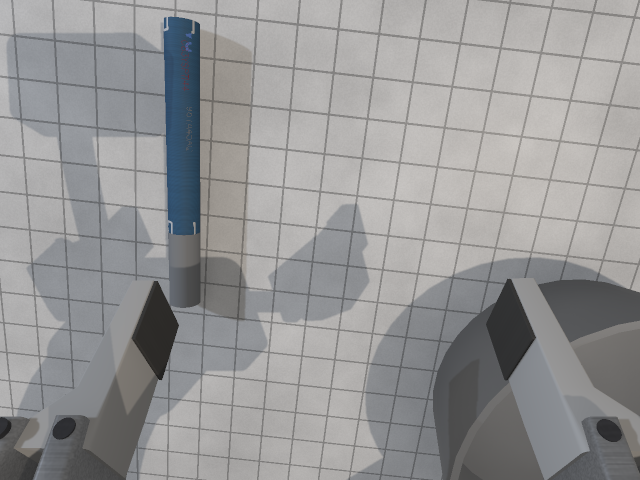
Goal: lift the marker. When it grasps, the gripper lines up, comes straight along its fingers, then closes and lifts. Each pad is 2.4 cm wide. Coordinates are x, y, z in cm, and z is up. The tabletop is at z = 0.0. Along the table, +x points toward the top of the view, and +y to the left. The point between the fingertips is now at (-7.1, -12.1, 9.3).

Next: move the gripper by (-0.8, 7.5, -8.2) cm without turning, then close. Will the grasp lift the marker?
Yes.

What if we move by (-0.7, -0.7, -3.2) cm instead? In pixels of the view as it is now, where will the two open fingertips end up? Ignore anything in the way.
(220, 289) and (480, 287)

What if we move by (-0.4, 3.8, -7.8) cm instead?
(155, 249) and (357, 247)

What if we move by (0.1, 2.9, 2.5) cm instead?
(23, 339) and (422, 338)

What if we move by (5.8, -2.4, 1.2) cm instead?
(222, 112) and (636, 105)

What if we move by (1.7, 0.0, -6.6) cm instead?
(220, 214) and (442, 211)

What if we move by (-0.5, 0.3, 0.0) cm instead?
(160, 317) and (483, 315)

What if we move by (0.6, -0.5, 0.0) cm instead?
(183, 287) and (514, 285)

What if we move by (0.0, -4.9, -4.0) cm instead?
(324, 265) and (577, 263)
